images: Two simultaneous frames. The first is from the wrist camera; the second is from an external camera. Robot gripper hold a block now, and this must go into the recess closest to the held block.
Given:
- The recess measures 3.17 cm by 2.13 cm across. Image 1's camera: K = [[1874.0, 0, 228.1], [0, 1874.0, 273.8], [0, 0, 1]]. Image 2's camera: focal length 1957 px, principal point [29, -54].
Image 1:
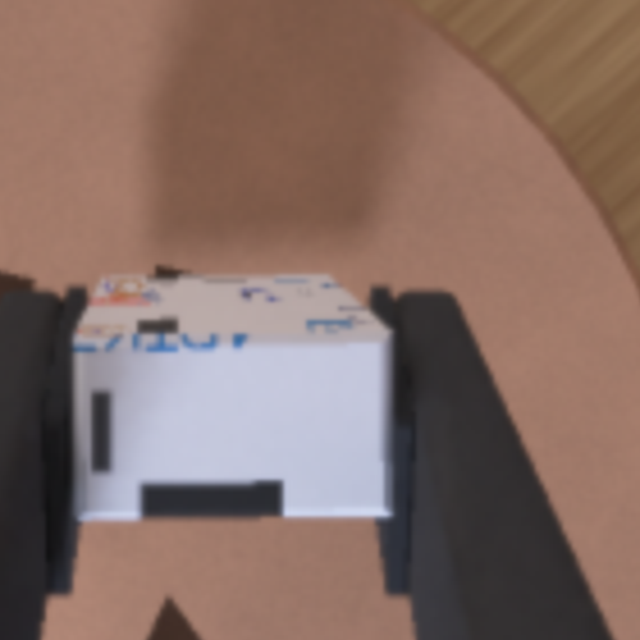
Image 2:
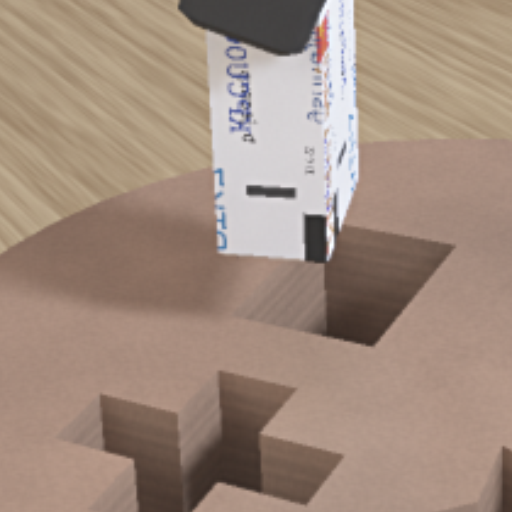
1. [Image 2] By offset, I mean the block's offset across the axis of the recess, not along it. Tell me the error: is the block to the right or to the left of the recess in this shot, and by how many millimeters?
To the left, 7.3 millimeters
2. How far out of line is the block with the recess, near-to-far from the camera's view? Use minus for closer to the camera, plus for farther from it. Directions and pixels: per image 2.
-5.1 mm
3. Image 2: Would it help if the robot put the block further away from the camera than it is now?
Yes
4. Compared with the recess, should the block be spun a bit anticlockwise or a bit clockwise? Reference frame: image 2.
clockwise
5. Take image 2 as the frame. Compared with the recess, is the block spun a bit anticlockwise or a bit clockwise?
anticlockwise
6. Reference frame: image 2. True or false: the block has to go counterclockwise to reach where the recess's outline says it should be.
False.
